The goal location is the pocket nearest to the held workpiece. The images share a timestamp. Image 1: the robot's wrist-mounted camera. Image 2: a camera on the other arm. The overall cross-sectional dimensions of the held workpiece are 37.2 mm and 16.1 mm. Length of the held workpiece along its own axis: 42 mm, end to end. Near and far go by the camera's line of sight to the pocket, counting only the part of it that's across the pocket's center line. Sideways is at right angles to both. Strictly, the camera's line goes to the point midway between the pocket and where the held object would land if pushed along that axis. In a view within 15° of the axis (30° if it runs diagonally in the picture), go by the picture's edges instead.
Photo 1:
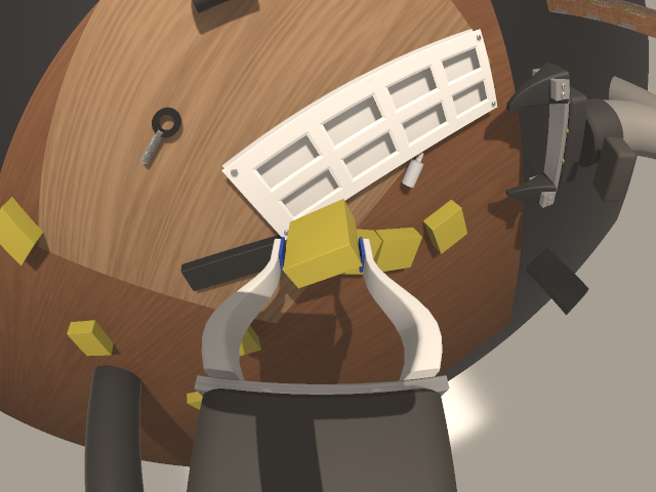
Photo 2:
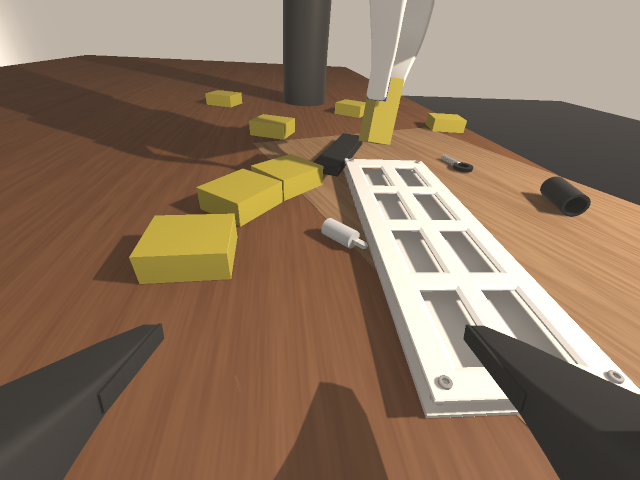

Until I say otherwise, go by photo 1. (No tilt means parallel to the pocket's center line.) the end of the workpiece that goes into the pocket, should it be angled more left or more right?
left
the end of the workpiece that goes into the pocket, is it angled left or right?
right
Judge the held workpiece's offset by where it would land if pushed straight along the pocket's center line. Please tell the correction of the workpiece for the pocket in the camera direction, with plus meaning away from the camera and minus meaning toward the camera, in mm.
-6 mm
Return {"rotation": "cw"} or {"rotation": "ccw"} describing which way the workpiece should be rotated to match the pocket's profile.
{"rotation": "ccw"}
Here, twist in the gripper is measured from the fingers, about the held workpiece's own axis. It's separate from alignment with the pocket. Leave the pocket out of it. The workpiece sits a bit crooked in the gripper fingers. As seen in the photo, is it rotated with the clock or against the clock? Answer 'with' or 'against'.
against
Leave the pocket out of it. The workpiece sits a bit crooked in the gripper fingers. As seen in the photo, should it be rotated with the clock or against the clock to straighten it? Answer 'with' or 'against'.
with
